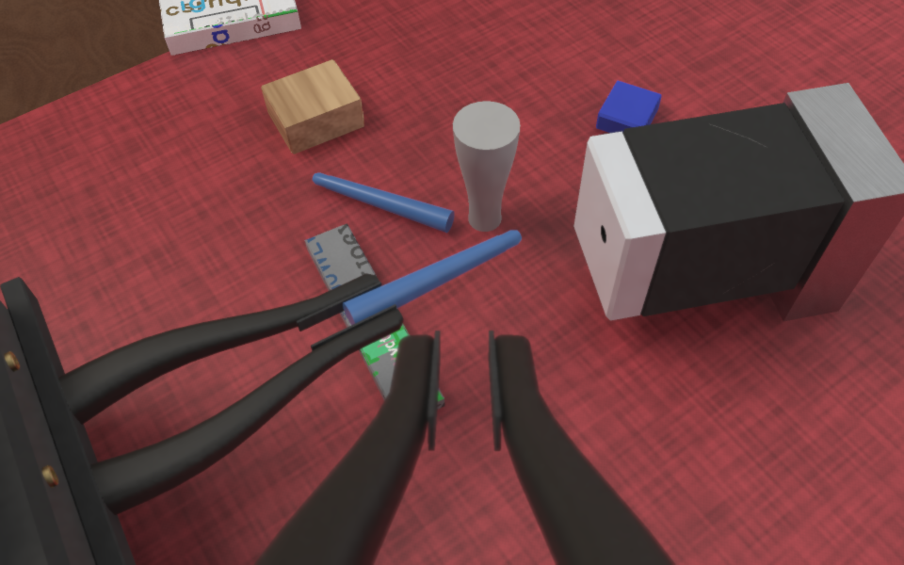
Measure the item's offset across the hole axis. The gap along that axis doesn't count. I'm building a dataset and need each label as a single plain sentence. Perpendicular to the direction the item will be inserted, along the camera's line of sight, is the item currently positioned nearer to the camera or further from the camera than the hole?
It is positioned further from the camera.

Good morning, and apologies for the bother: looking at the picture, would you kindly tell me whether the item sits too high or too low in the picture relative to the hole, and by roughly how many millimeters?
Too high, by 4.1 mm

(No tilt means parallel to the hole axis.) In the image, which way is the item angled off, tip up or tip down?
Tip up

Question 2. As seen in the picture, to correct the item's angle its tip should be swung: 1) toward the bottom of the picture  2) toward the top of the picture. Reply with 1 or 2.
1

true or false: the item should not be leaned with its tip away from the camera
true

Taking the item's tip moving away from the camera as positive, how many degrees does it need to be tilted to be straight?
-13°
